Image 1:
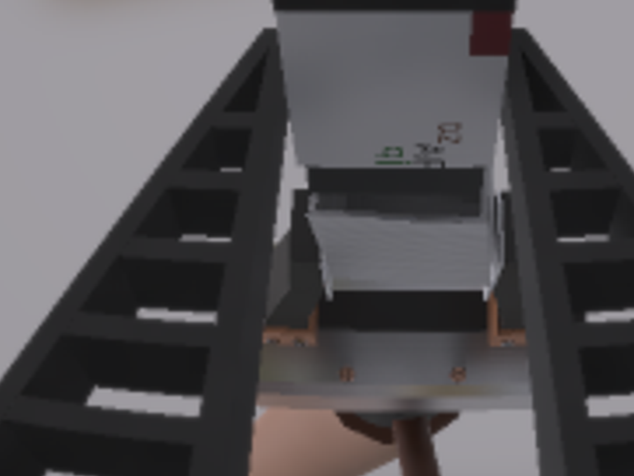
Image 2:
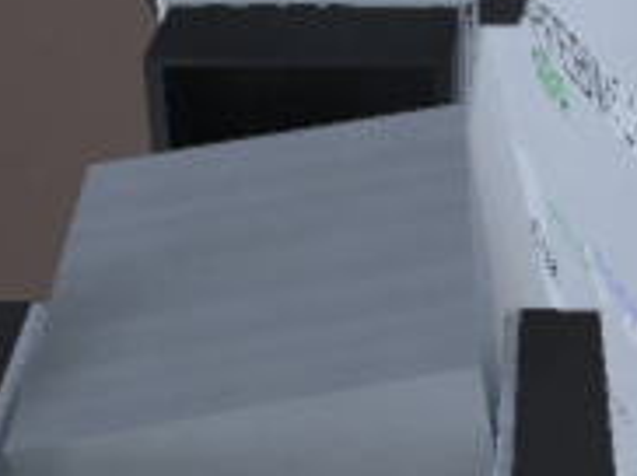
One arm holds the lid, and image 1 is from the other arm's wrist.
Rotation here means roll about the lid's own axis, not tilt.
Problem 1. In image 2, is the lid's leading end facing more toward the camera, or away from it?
away
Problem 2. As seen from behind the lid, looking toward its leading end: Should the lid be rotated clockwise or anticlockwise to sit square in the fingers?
clockwise
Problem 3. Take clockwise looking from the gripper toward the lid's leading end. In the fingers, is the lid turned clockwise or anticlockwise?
anticlockwise
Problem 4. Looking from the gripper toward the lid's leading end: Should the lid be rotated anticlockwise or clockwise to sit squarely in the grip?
clockwise
